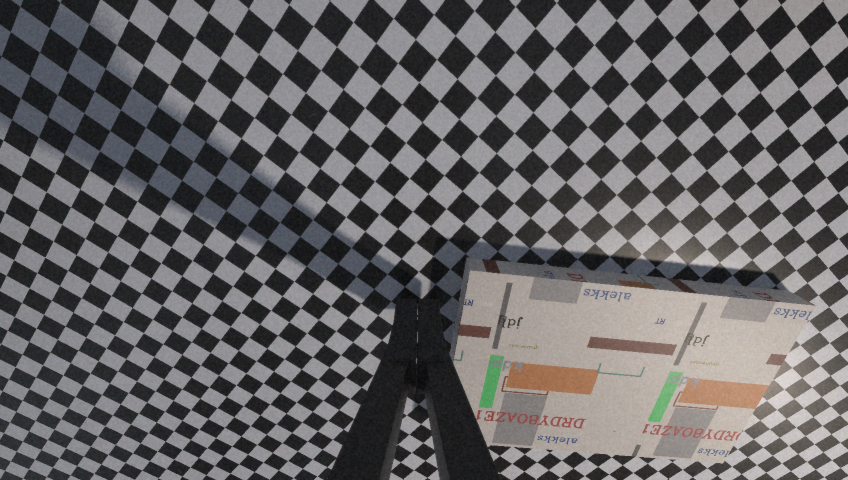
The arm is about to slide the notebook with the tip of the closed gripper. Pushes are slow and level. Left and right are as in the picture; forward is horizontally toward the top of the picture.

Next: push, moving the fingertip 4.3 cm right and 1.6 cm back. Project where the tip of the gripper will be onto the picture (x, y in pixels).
(515, 342)

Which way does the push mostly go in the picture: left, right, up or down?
right

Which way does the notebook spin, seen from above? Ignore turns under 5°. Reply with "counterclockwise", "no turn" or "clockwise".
no turn

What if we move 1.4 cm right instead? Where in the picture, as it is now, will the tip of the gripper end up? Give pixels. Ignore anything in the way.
(450, 313)

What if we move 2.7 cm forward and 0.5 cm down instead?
(417, 252)
